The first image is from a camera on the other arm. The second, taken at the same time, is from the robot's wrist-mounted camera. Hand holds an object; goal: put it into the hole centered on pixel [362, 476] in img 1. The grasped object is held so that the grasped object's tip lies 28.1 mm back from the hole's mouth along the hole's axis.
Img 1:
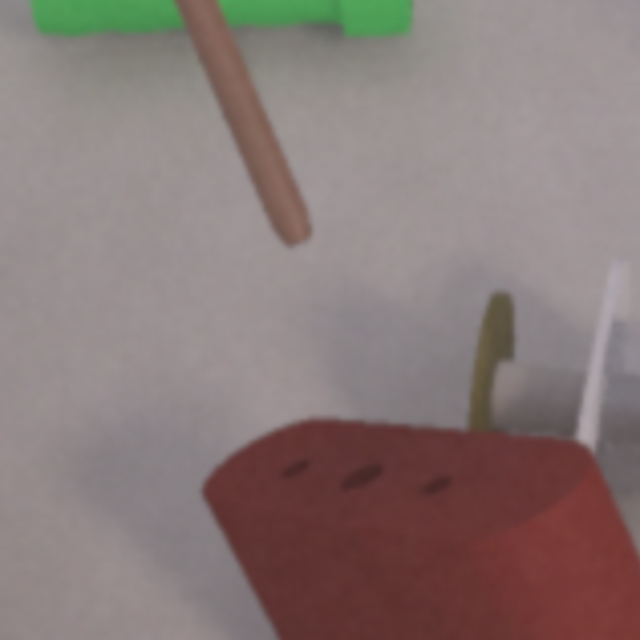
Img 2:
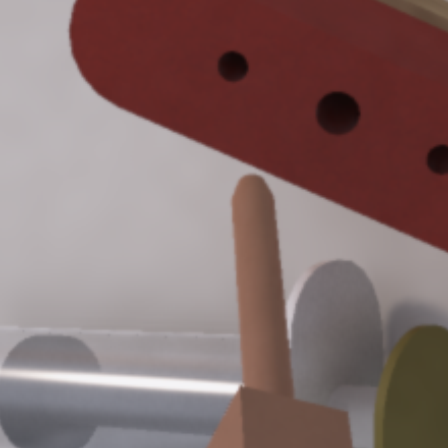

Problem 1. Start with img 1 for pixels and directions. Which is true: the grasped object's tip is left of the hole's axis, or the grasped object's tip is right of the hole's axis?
Right

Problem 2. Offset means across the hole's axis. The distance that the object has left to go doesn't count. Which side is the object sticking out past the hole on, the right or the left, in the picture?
right

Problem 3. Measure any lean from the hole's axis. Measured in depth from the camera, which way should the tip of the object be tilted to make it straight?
Away from the camera

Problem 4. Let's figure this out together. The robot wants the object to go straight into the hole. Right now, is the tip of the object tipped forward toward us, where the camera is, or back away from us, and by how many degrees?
Forward toward us, 21 degrees.

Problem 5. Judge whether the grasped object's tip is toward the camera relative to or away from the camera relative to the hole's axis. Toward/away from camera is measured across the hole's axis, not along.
Toward

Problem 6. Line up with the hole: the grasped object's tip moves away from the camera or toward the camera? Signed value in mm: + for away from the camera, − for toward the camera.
3.8
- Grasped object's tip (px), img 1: (299,242)
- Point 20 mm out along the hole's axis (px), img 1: (284,321)
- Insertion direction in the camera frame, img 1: [0.43, 0.86, 0.28]
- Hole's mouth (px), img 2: (337,113)
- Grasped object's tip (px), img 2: (251,185)
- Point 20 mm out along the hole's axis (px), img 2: (322,162)
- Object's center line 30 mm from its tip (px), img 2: (268,394)
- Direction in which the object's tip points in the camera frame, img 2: [-0.05, -0.68, 0.73]
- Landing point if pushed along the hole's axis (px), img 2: (283,113)
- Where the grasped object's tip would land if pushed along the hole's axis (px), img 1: (410,466)

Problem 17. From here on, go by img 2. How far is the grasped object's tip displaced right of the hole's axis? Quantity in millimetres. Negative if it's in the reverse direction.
-6.0

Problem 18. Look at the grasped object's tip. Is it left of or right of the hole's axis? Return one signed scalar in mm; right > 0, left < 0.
-6.0
